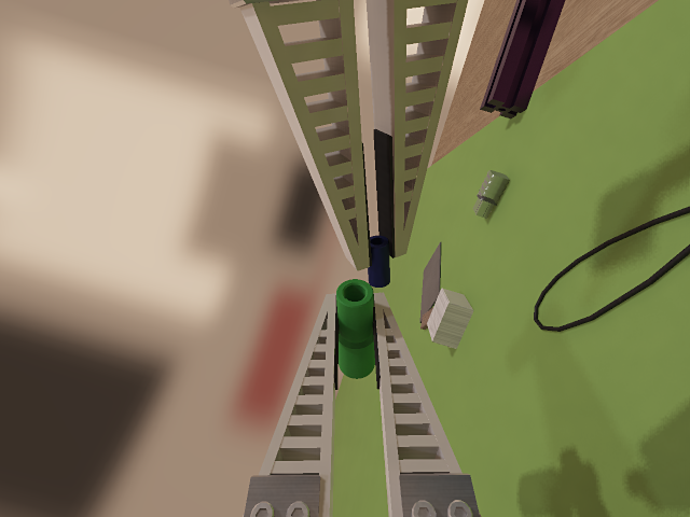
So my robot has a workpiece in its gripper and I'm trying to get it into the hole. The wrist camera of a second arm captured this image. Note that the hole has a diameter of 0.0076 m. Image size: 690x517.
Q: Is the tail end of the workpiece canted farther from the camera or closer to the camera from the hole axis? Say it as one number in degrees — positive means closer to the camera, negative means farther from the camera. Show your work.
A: If it were straight, the workpiece would be seen about 43° from end-on
It's seen about 51° from end-on
Its tail end leans 51 - 43 = 8° farther from the camera, so its tip points closer to the camera
Final answer: -8
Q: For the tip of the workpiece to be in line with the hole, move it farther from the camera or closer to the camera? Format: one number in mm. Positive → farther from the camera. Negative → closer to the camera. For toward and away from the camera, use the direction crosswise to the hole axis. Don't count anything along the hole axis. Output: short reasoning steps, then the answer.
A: Tip at [379, 280], hole at [354, 292]
Gap along the axis ≈ 12.1 mm
Pushed straight in, it lands at [378, 305]
Its miss has a component of 13.6 px closer to the camera
Scale that way ≈ 2.33 px/mm
Offset = 13.6 / 2.33 = 5.8 mm
Final answer: 5.8
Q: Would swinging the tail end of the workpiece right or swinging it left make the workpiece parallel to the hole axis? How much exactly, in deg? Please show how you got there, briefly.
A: Tip at [379, 280]
10 mm back along its center line: [377, 253]
If it were straight, that would be at [380, 256]
The difference has a component of 2.5 px left
At about 3.54 px/mm, that's 2.5 / 3.54 = 0.7 mm
Its tail end leans asin(0.7 / 10) = 4° that way, so its tip points right
Final answer: right, 4°
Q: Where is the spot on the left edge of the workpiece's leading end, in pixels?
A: [368, 281]
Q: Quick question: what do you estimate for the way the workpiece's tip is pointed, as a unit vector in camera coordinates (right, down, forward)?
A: [0.10, 0.81, 0.58]
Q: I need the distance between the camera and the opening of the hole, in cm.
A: 11.9 cm
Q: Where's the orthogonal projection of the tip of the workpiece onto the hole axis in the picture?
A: [354, 266]
